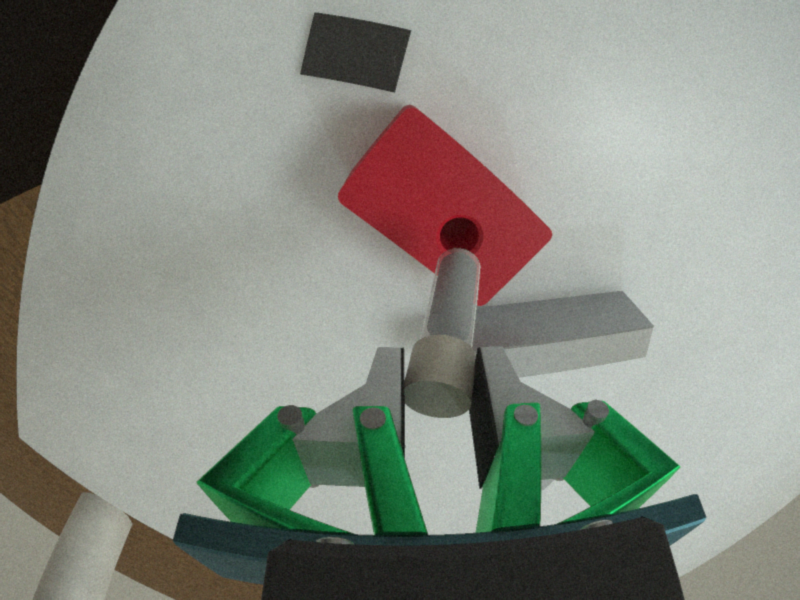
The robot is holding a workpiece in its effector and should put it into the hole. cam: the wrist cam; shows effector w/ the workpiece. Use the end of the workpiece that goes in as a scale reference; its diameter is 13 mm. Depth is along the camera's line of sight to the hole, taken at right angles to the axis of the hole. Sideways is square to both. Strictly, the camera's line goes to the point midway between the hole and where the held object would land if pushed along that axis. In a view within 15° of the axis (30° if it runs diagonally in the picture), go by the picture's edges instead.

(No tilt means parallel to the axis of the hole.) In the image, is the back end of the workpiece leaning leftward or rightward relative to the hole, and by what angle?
Leftward, 17°

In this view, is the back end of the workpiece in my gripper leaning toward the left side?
Yes

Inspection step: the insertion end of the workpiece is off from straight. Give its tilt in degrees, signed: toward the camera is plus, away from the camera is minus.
10°

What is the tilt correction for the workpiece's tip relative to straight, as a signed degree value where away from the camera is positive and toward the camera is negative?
+10°

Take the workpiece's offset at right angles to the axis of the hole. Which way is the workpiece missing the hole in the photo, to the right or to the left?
It's missing it to the left.

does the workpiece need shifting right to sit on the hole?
yes

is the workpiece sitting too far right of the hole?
no
